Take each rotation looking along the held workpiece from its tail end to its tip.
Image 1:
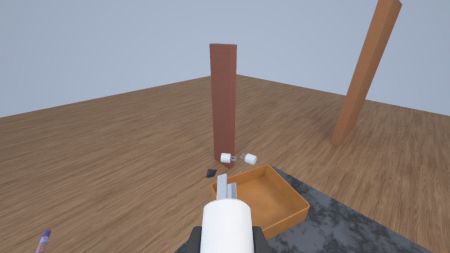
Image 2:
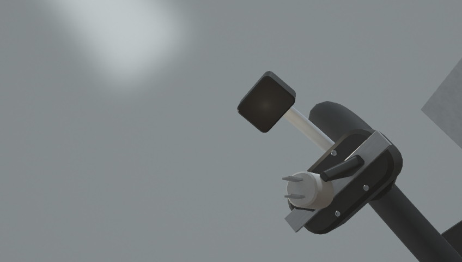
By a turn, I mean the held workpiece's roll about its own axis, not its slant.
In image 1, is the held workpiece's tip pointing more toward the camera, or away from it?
away
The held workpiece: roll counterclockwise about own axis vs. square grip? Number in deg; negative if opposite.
30
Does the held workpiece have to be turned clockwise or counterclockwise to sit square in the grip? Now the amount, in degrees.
30 deg clockwise
